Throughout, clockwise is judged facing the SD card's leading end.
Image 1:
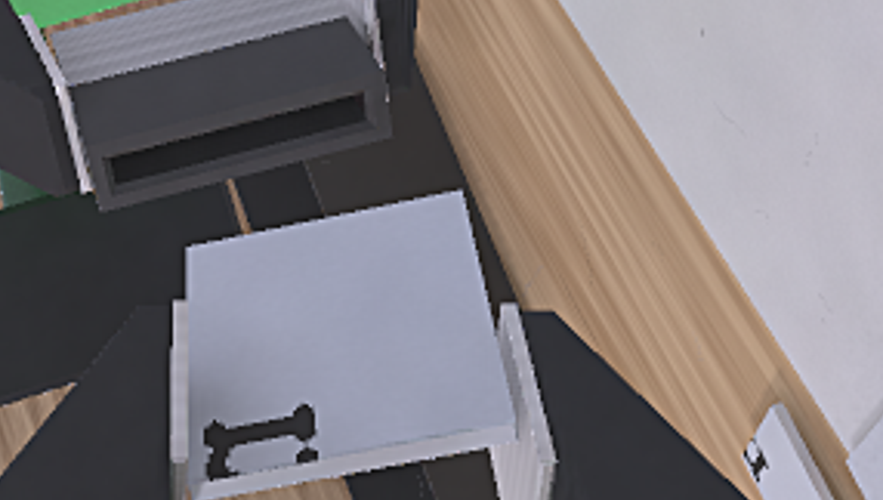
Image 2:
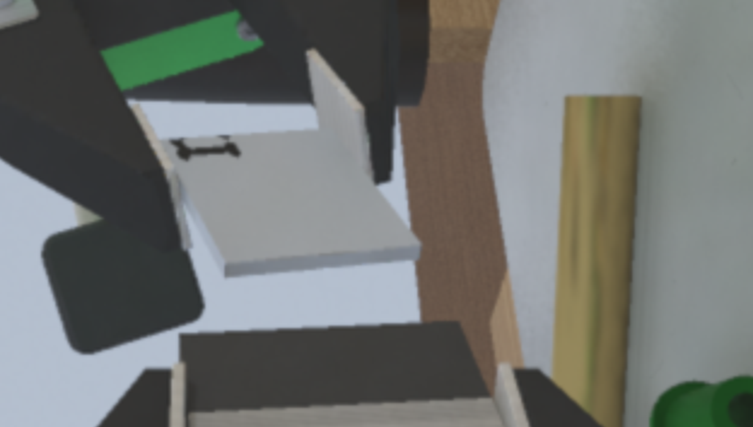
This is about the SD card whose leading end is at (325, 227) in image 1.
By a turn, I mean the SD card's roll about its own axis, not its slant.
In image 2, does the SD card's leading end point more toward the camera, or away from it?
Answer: toward

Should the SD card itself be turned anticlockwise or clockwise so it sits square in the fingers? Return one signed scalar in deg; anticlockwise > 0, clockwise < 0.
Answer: 14.6

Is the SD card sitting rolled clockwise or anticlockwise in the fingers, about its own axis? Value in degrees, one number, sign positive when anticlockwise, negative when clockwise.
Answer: -14.6
